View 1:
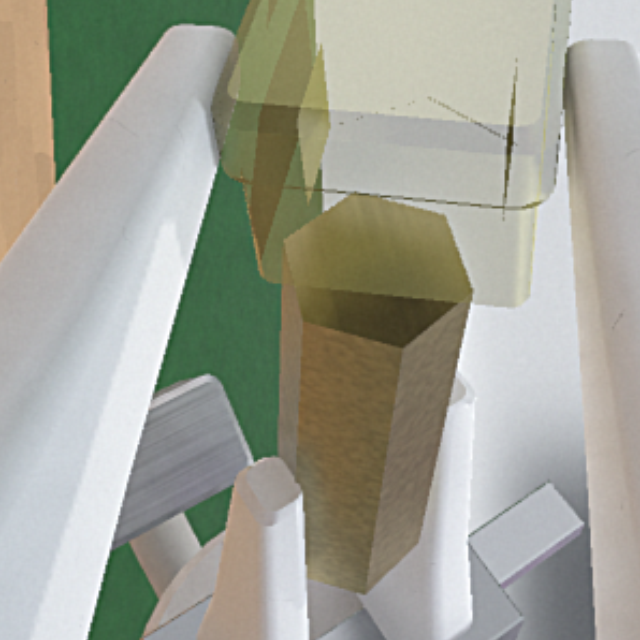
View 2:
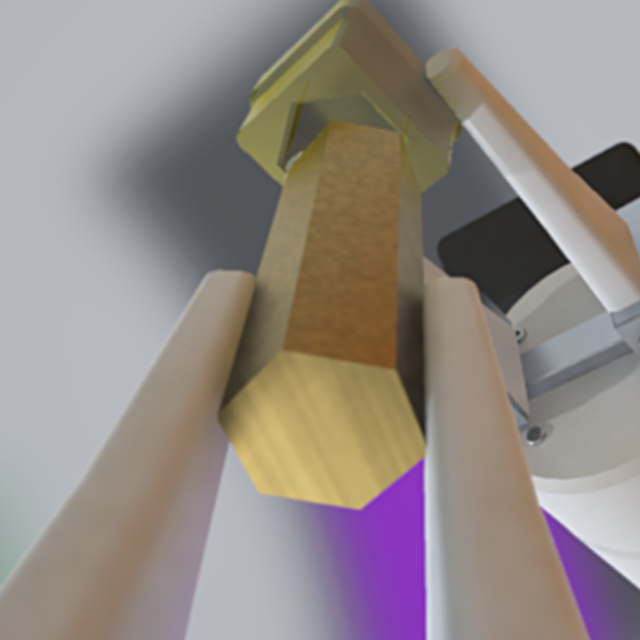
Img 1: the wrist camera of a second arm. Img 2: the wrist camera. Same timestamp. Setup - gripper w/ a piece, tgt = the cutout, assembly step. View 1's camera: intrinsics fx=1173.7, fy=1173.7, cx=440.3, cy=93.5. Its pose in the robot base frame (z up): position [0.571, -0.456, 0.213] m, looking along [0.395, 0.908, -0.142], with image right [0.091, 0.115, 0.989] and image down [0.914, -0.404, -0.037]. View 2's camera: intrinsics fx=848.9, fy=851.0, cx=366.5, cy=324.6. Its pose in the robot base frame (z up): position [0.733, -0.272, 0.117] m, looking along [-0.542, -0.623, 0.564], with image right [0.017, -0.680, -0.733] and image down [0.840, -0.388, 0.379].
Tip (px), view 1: (377, 265)
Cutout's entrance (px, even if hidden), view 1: (413, 179)
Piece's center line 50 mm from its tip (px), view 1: (351, 482)
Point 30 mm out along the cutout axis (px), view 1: (419, 345)
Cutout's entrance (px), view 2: (342, 153)
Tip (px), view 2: (355, 181)
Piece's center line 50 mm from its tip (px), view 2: (332, 362)
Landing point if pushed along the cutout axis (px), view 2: (365, 146)
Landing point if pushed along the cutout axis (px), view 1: (372, 188)
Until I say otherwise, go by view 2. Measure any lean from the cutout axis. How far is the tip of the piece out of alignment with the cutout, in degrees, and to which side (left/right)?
4 degrees, left
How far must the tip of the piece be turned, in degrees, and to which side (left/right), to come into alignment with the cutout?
4 degrees, right
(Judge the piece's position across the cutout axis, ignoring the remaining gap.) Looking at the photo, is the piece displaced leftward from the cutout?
No
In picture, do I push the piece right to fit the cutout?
No
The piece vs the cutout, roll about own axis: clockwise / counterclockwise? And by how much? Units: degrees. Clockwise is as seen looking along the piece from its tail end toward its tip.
Clockwise, 24 deg
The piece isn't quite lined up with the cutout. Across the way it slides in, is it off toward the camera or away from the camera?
toward
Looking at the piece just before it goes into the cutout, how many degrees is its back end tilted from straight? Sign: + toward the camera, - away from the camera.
+6°
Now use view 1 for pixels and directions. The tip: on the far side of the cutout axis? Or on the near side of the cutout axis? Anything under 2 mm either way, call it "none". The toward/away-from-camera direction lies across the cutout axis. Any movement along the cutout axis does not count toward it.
none
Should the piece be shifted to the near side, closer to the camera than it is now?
No
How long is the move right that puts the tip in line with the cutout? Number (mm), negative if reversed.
4.3
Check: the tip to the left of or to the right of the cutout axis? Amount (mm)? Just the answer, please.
Left, 4.3 mm
